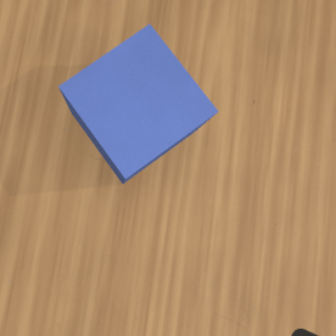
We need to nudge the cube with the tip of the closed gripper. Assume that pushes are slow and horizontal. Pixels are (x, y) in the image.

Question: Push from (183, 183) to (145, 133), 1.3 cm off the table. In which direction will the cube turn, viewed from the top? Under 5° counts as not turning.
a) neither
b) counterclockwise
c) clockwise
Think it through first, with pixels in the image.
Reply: In the image, it goes mostly up.
The center of mass is at (134, 112). Projected to the push's height, it's at (133, 116).
The push's line passes through the center of mass.
Pushing up, through the center of mass, slides it with almost no turn.
Answer: a
